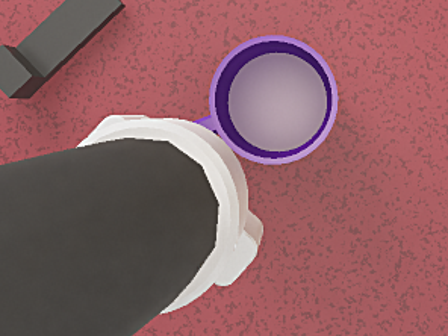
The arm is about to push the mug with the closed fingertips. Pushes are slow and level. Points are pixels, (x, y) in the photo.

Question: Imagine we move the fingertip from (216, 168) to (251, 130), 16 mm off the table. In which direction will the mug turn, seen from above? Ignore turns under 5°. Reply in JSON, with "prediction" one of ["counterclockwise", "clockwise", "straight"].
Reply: {"prediction": "straight"}
